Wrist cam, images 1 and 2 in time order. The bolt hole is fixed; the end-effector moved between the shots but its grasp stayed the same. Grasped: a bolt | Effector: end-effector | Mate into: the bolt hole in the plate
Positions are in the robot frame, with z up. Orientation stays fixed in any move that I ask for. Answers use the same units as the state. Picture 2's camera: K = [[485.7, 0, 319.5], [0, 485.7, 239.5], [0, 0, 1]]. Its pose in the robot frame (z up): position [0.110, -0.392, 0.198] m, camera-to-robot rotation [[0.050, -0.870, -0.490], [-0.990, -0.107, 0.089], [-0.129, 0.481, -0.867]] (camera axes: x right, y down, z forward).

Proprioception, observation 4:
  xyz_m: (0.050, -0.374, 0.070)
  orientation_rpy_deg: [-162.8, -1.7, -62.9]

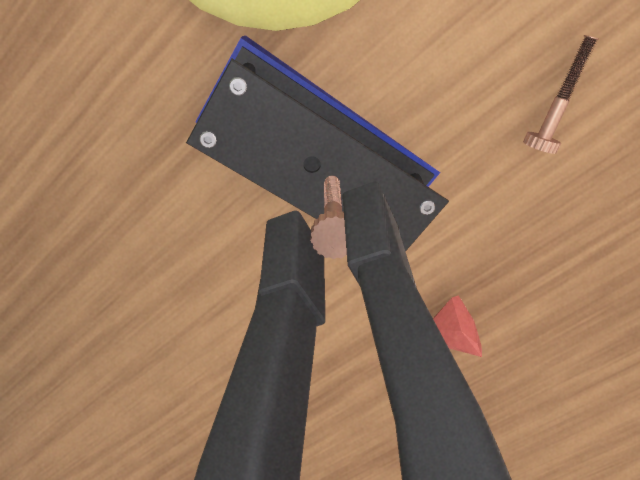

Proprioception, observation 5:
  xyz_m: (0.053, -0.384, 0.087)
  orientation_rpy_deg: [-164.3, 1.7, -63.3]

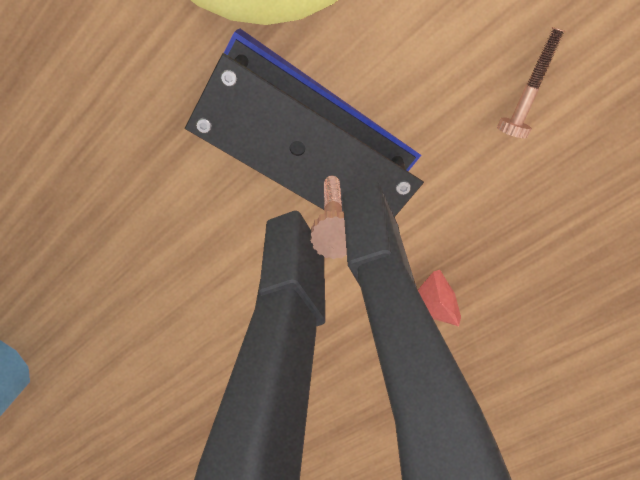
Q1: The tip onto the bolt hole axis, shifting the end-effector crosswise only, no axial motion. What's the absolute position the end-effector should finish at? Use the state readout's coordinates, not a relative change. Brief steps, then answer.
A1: Now at (0.053, -0.384, 0.087)
Move by (0.001, 0.013, 0.001)
x: 0.053 + 0.001 = 0.054
y: -0.384 + 0.013 = -0.371
z: 0.087 + 0.001 = 0.088
=> (0.054, -0.371, 0.088)
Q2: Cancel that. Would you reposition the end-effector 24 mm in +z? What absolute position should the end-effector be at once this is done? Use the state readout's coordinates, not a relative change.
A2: (0.053, -0.384, 0.111)
